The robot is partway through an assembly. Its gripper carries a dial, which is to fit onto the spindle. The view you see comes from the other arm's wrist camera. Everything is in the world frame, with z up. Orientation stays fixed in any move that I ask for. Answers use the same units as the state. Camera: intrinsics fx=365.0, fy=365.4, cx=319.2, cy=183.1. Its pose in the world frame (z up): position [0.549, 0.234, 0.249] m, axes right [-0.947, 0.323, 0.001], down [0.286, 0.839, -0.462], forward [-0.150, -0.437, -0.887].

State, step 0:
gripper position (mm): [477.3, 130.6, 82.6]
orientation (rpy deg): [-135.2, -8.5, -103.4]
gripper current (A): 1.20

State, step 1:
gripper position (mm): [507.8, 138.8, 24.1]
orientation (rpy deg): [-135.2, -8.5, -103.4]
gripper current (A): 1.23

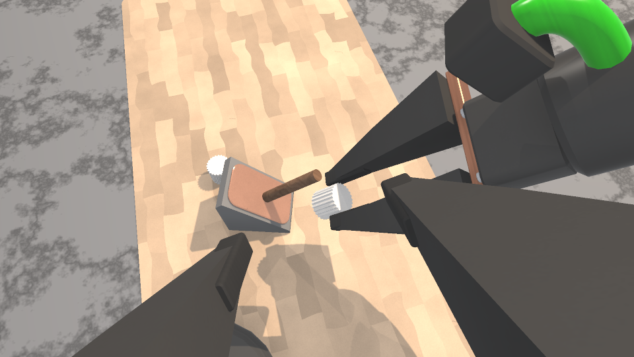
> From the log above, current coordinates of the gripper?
[507.8, 138.8, 24.1]
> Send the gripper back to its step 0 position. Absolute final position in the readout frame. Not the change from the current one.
[477.3, 130.6, 82.6]
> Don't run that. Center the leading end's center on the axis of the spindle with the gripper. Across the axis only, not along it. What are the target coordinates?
[503.1, 117.2, 27.8]
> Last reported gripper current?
1.23 A
